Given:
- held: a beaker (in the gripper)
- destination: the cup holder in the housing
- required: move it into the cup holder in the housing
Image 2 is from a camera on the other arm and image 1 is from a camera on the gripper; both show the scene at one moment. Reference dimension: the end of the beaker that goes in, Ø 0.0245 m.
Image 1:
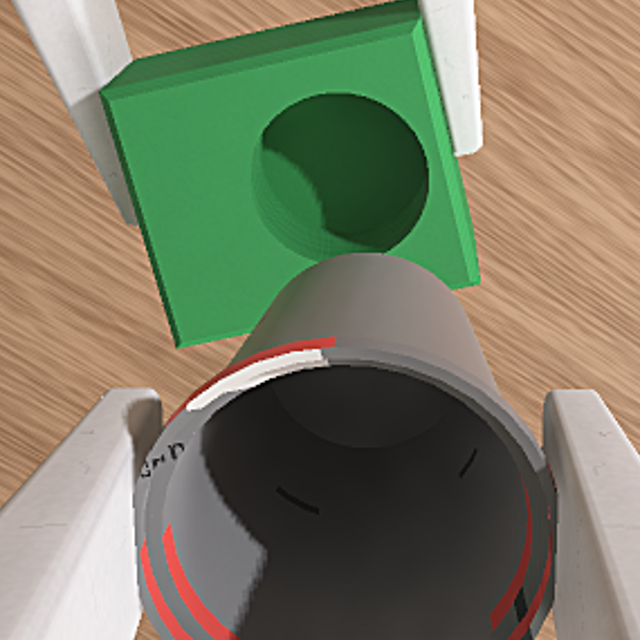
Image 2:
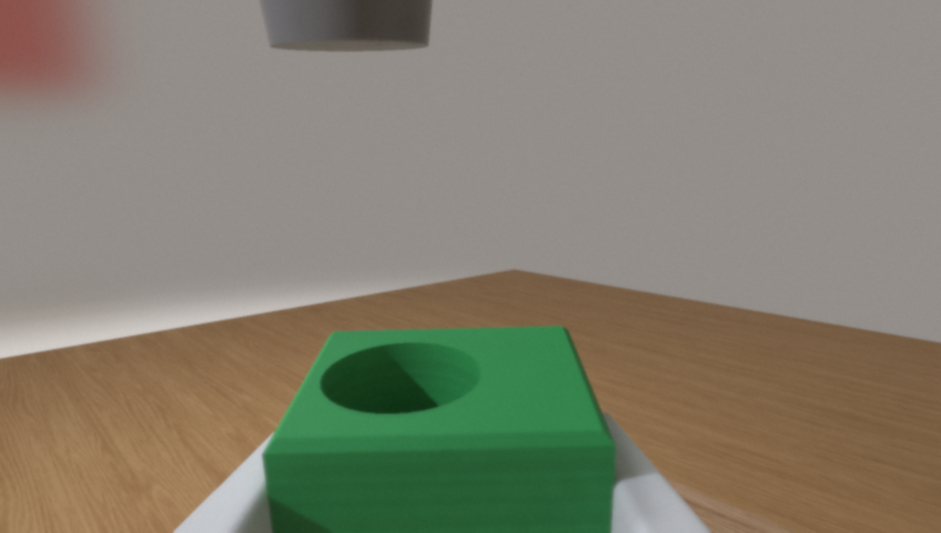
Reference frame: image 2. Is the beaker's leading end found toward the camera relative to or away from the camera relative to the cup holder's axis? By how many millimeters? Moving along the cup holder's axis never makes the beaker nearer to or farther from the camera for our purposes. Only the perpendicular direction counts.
away, 6 mm
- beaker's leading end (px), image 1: (366, 354)
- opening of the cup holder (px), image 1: (339, 180)
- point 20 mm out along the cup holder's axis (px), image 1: (330, 222)
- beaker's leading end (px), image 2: (351, 46)
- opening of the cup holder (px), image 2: (401, 373)
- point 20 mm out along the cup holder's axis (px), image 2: (395, 264)
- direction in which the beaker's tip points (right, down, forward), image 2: [0.02, 0.96, 0.29]
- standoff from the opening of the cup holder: 54 mm
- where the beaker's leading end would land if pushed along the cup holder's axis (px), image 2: (374, 362)
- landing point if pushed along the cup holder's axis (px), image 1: (381, 203)
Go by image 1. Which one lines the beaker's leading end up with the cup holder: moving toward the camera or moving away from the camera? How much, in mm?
toward, 3 mm
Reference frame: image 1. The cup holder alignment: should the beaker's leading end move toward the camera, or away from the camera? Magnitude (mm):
toward, 3 mm
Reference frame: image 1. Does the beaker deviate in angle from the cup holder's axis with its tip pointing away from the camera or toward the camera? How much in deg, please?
toward, 0.1 degrees
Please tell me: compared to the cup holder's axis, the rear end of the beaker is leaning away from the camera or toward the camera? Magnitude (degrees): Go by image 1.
away, 0.1 degrees
